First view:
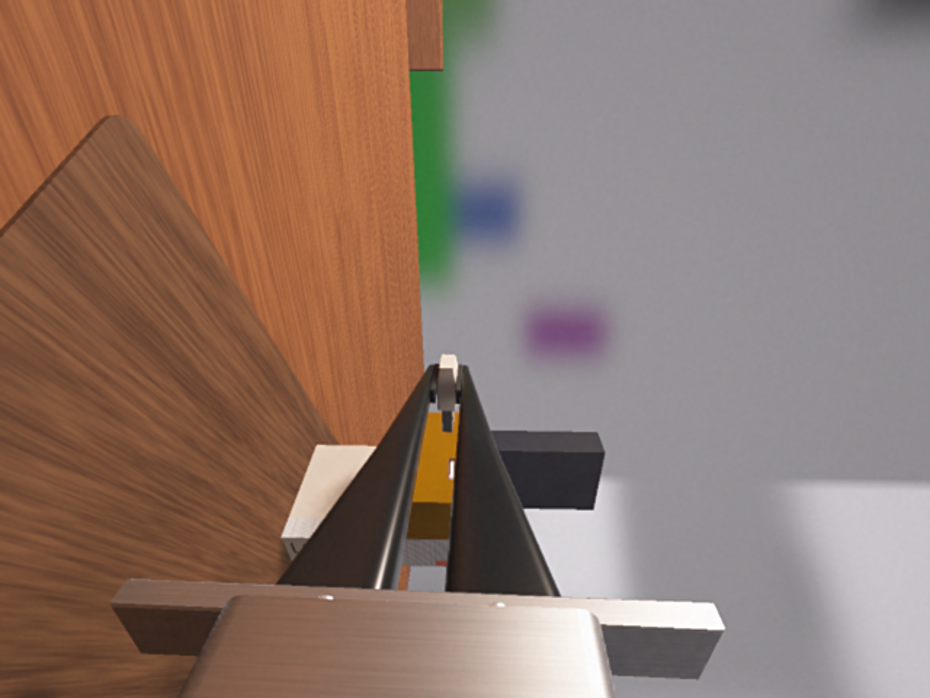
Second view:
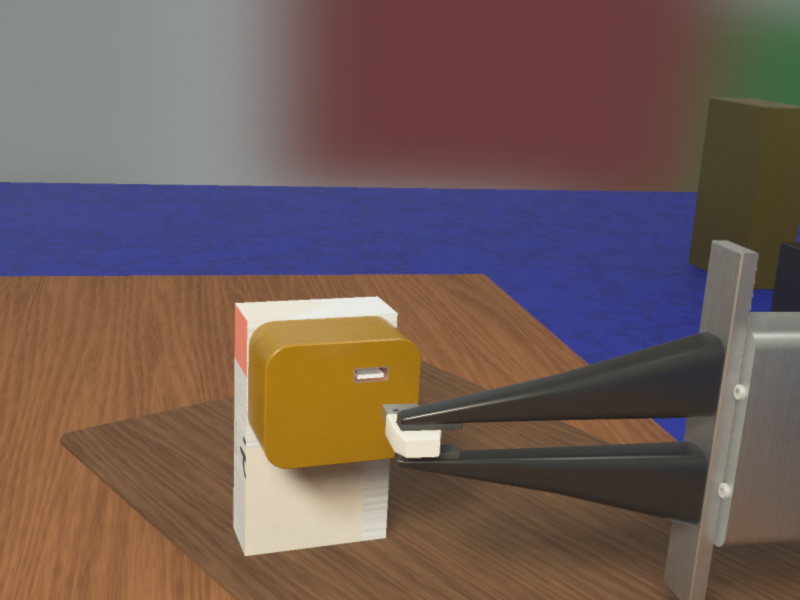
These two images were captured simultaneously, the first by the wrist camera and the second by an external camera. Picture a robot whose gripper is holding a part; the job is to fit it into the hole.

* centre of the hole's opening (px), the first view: (453, 468)
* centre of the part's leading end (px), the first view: (448, 423)
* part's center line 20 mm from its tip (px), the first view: (447, 385)
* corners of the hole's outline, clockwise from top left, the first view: (449, 458), (459, 458), (458, 479), (447, 479)
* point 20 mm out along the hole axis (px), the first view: (452, 439)
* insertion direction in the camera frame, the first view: [0.00, 0.81, 0.59]
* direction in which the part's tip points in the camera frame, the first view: [-0.01, 0.87, 0.49]
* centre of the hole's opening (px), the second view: (371, 374)
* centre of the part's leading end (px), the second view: (399, 410)
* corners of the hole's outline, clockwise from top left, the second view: (355, 369), (388, 367), (387, 379), (354, 382)
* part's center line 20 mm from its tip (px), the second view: (413, 433)
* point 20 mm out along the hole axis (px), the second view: (389, 394)
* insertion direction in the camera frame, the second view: [-0.33, -0.27, 0.90]
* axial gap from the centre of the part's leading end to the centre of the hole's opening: 30 mm
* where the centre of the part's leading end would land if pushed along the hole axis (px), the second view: (371, 379)
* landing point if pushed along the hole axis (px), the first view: (449, 468)
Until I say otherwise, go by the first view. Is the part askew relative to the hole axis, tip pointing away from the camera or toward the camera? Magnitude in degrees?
6.7° toward
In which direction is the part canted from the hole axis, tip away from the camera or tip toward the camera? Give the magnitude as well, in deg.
6.7° toward
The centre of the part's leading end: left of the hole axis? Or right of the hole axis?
left
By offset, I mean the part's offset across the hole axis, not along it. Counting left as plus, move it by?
-2 mm
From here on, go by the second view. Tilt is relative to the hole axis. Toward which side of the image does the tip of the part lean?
Right
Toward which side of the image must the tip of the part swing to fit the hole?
Left
